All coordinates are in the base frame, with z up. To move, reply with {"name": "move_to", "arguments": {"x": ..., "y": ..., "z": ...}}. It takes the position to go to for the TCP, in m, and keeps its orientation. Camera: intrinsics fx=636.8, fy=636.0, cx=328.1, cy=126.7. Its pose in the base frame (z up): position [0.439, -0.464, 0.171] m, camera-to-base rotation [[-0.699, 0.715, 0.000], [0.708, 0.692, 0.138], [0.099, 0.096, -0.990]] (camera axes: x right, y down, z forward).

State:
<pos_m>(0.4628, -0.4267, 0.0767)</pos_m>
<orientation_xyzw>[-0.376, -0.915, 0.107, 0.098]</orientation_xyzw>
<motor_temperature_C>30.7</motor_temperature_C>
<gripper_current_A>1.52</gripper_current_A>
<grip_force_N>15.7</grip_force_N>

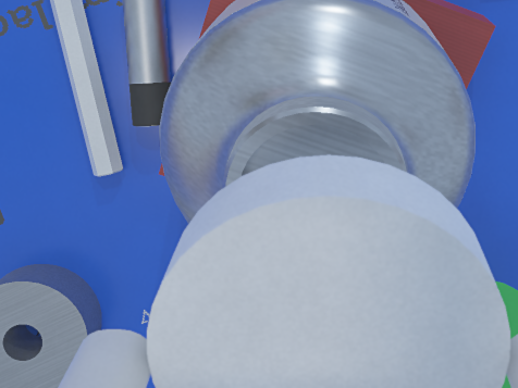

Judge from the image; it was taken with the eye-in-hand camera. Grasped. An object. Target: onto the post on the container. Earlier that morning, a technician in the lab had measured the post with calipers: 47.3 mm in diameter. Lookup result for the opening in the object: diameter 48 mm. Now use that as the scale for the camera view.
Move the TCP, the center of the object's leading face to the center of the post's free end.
{"name": "move_to", "arguments": {"x": 0.4571, "y": -0.4291, "z": 0.0211}}
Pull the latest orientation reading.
[-0.376, -0.915, 0.107, 0.098]
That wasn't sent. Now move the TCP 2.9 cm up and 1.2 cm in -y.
{"name": "move_to", "arguments": {"x": 0.4628, "y": -0.4387, "z": 0.1057}}
